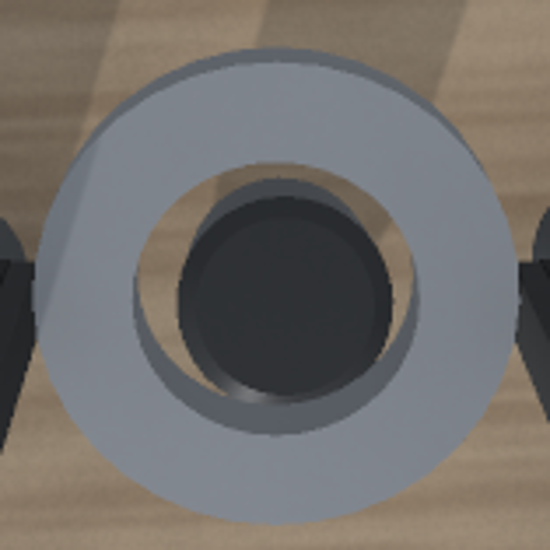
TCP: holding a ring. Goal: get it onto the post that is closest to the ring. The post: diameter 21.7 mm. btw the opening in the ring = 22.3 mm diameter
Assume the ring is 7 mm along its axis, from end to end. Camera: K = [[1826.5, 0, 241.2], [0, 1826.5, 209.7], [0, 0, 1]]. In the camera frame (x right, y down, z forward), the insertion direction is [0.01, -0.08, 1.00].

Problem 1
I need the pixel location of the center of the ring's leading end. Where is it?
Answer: [275, 276]

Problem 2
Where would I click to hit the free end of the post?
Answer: [285, 307]

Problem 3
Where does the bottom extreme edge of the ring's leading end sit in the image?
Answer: [274, 490]

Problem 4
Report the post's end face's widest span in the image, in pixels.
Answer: 179 px

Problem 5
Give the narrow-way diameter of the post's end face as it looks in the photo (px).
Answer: 176 px

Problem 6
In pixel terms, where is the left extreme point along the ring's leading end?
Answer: [43, 275]

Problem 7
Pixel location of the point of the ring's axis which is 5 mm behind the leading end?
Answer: [275, 295]

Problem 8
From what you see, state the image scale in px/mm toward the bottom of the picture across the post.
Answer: 10.0

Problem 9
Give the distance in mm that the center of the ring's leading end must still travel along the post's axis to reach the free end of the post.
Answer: Hard to tell when looking along the axis: roughly 21 to 40 mm. A side view would help.

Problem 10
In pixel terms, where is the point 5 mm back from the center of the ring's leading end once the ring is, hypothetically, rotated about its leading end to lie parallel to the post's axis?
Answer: [275, 283]

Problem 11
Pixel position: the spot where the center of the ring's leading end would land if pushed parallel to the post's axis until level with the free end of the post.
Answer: [271, 238]

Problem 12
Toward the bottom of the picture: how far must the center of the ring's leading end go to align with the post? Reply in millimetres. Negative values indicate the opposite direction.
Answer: 7

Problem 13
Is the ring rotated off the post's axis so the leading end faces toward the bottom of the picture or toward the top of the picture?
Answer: Up
